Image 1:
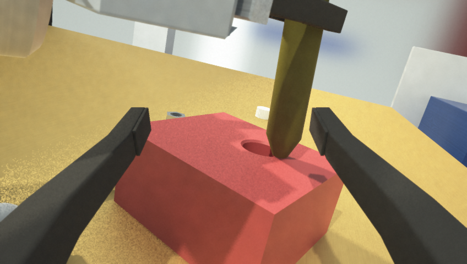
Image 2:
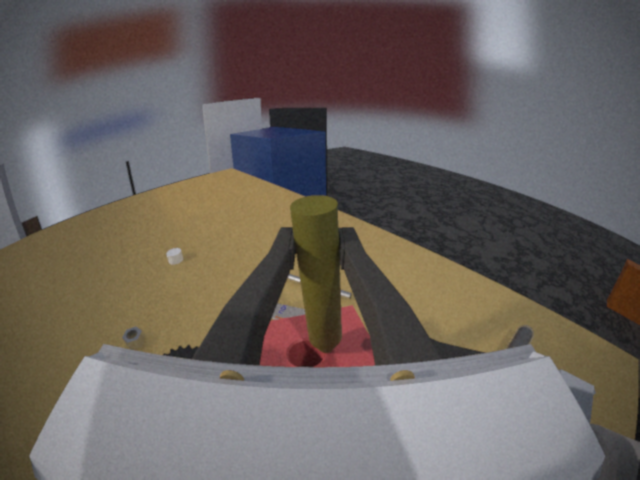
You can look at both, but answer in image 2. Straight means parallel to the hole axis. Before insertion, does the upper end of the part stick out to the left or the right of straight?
left

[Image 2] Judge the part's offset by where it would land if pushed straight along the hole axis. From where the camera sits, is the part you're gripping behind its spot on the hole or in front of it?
Behind

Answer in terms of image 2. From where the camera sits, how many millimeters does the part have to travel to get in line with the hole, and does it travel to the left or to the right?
12.4 mm, to the left

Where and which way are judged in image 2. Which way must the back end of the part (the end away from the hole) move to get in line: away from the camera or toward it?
Away from the camera
